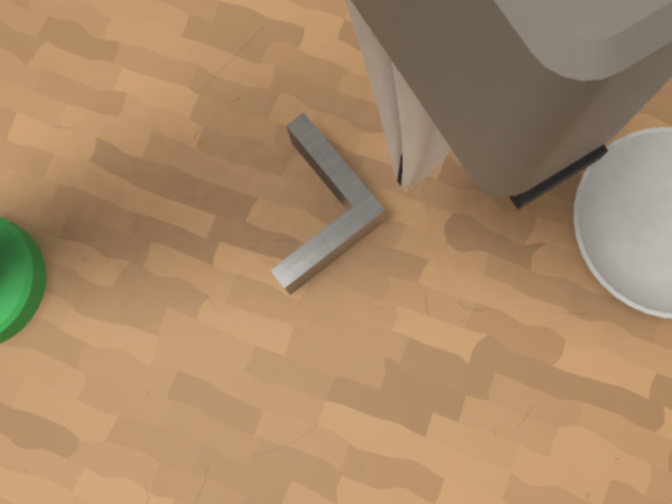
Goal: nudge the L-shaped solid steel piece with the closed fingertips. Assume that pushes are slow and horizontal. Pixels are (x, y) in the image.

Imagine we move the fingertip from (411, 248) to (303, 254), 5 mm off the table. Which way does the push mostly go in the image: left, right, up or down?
left

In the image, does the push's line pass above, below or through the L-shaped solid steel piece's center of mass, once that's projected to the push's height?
Below it

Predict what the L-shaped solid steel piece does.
It slides, and turns clockwise by about 20° (seen from above).
